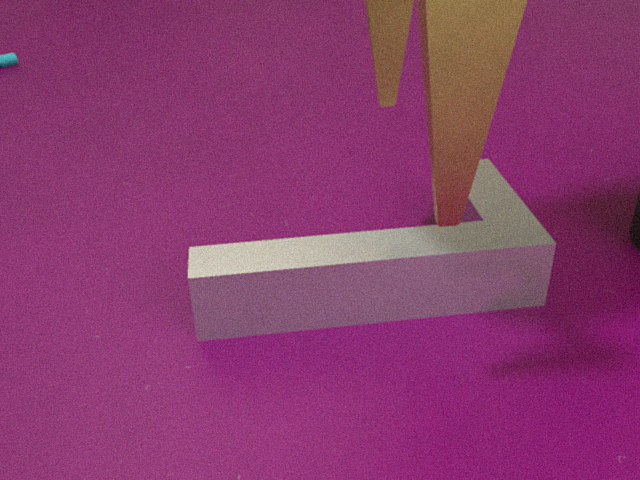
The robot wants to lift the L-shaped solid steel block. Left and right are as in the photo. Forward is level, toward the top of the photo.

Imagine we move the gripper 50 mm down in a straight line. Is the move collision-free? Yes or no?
Yes
